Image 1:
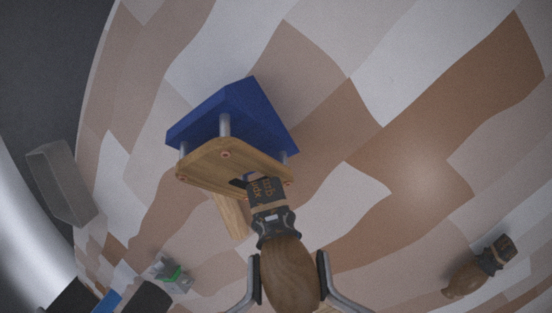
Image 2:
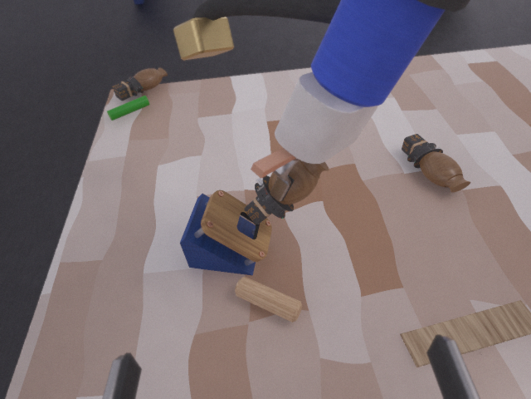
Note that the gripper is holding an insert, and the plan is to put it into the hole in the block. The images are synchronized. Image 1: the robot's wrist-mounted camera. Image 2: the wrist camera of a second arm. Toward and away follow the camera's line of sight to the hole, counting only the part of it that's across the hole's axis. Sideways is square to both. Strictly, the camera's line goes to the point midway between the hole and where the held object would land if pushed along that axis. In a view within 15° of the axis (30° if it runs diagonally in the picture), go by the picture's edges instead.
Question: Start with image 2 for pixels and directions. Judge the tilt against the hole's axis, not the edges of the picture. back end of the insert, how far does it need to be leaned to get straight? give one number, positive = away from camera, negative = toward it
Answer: -8°
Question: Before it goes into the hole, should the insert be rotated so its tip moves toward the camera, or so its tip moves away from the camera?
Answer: It should be rotated so its tip moves away from the camera.
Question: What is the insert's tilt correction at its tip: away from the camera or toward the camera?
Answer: The tip needs 8° away from the camera.
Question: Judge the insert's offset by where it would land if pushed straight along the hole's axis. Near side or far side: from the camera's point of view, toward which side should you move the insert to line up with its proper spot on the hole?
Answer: Near side
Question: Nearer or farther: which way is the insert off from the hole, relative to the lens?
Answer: Farther
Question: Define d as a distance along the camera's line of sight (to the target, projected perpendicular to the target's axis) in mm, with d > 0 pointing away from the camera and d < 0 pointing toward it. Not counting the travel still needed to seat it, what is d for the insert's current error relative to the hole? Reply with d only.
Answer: 7.1
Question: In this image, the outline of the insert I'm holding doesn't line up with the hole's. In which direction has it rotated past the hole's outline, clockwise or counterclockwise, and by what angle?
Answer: Clockwise, 31°.
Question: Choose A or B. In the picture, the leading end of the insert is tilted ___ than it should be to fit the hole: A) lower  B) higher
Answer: A
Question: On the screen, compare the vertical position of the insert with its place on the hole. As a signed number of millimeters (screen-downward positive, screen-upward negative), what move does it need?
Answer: +4.9 mm
